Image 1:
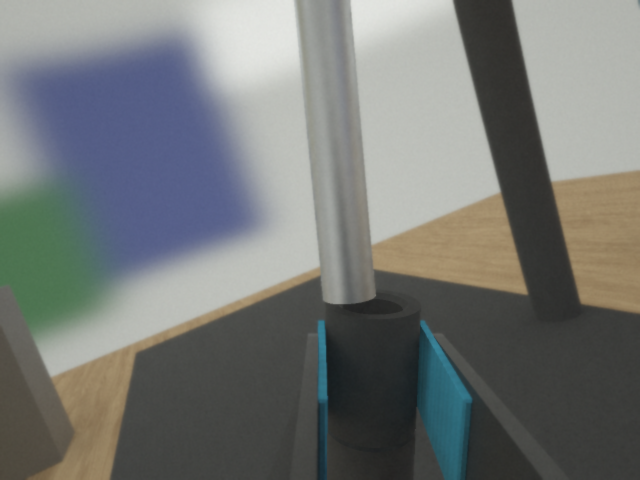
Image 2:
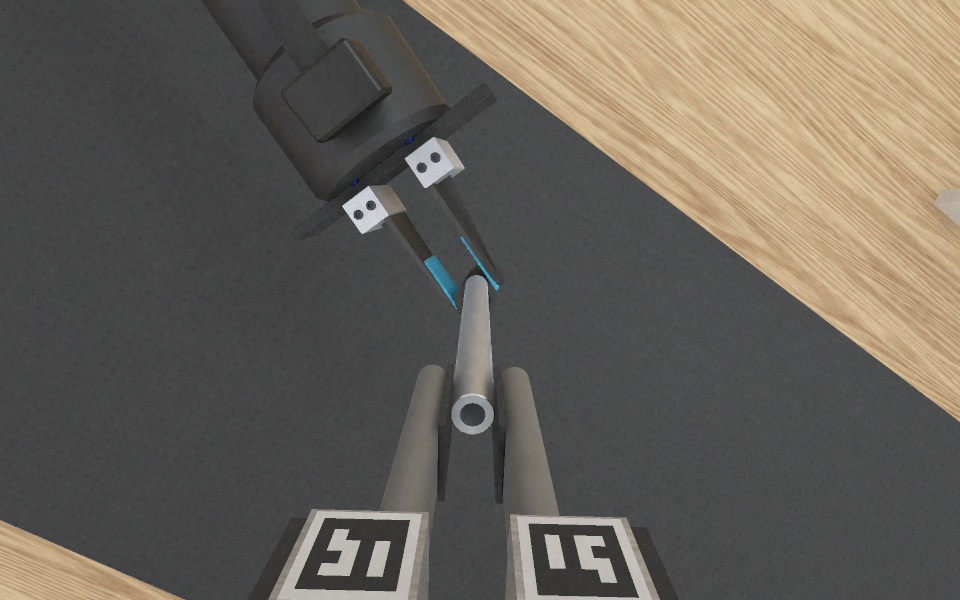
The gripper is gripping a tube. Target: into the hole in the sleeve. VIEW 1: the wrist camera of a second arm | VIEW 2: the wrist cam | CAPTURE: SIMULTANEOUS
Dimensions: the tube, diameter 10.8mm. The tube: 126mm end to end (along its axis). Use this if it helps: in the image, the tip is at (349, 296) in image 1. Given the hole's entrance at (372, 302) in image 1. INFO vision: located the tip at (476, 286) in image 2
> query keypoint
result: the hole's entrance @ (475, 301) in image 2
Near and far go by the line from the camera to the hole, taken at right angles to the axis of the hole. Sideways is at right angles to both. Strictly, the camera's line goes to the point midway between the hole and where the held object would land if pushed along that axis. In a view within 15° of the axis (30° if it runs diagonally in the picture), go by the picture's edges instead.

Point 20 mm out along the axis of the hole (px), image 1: (374, 212)
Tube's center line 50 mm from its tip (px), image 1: (326, 43)
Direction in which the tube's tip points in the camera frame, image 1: [0.10, 0.99, 0.11]
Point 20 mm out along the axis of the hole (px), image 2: (470, 313)
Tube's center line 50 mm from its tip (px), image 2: (475, 317)
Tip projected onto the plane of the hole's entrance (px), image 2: (477, 284)
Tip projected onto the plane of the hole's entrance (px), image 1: (349, 312)
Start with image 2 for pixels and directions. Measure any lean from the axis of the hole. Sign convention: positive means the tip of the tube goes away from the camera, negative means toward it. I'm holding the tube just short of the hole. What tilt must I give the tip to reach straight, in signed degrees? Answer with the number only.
-3
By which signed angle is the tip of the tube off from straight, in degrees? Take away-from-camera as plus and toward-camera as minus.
+3°
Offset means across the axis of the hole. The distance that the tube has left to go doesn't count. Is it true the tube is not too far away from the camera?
Yes
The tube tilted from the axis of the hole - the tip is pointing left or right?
Left
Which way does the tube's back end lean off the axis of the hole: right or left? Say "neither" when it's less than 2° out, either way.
Right
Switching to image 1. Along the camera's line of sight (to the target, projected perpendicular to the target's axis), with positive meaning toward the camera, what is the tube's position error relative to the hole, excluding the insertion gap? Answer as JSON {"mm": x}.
{"mm": 7.3}
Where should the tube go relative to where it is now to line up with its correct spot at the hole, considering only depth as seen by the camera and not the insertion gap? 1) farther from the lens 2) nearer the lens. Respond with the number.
1
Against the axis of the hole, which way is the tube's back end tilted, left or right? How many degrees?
Left, 6°
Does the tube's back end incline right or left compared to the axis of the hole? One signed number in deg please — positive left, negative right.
6
